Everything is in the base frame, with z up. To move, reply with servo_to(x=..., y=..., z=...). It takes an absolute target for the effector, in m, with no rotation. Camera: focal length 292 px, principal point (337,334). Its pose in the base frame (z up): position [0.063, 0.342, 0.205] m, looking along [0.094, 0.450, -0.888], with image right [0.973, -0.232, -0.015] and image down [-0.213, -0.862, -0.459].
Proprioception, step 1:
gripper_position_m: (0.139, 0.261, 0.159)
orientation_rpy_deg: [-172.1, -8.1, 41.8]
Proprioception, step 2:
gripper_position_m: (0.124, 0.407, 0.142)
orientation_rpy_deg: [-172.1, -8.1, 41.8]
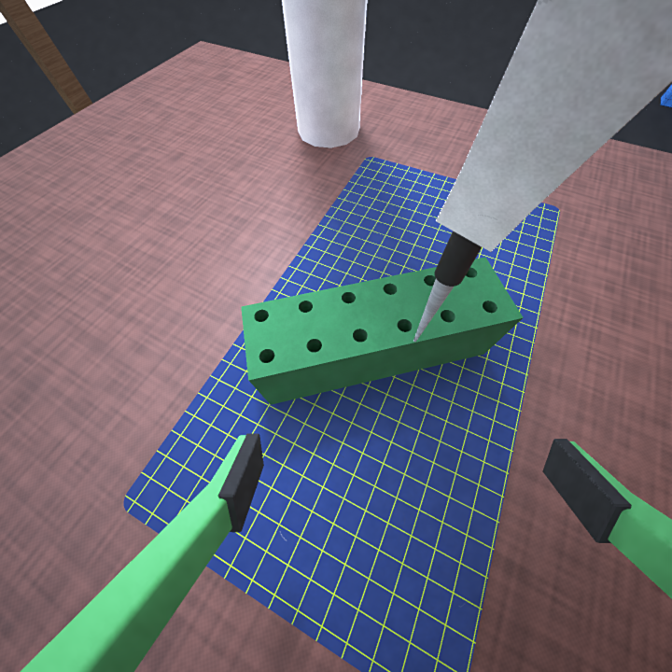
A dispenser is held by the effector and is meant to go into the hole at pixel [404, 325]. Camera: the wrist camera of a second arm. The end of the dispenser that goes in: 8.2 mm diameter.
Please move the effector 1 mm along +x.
servo_to(x=0.125, y=0.407, z=0.142)
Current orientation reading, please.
[-172.1, -8.1, 41.8]
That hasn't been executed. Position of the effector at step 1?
(0.139, 0.261, 0.159)
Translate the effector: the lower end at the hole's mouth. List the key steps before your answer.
Now at (0.124, 0.407, 0.142)
Move by (0.000, 0.013, -0.006)
x: 0.124 + 0.000 = 0.124
y: 0.407 + 0.013 = 0.420
z: 0.142 - 0.006 = 0.136
So: servo_to(x=0.124, y=0.420, z=0.136)
